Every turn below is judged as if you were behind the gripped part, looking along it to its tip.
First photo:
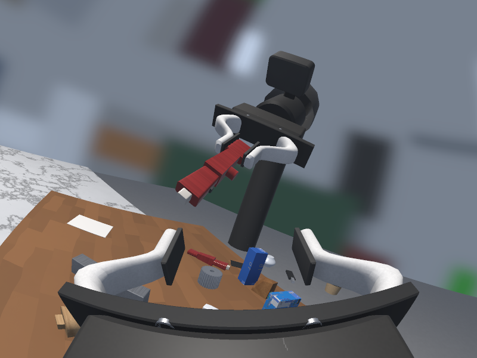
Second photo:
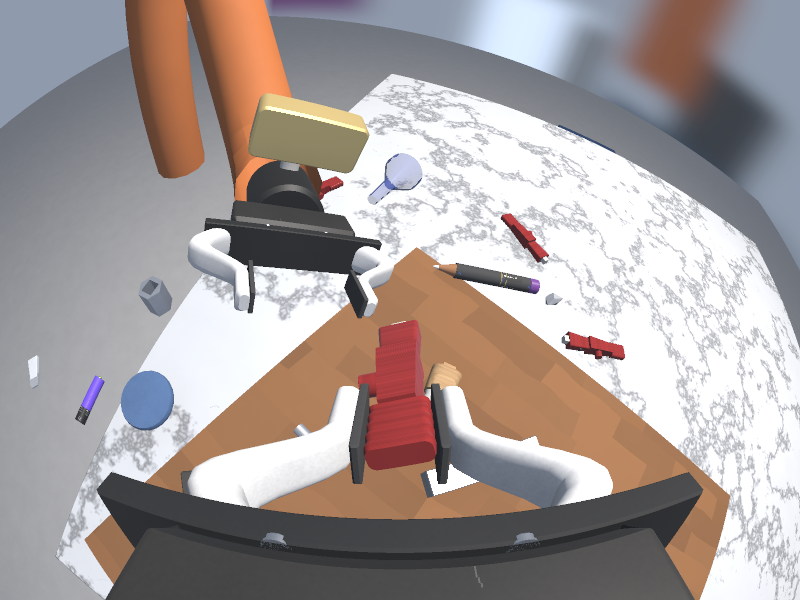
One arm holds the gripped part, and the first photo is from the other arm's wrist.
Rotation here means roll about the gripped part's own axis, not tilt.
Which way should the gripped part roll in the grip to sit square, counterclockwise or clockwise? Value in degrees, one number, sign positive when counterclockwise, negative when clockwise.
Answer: -13
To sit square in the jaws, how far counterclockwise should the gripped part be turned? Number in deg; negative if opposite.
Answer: -13
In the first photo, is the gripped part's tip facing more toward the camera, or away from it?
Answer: Toward
